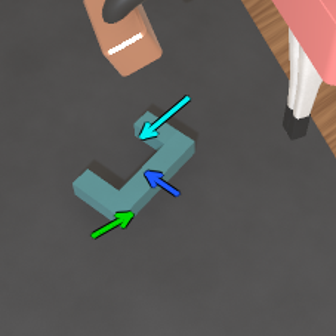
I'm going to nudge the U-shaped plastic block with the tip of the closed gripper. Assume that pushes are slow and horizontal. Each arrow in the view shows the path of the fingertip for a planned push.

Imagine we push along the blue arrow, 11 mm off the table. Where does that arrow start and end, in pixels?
From [177, 193] to [147, 173]

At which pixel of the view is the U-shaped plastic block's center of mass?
[141, 171]

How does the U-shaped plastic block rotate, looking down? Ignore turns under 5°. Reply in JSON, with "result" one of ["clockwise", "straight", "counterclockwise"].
{"result": "straight"}
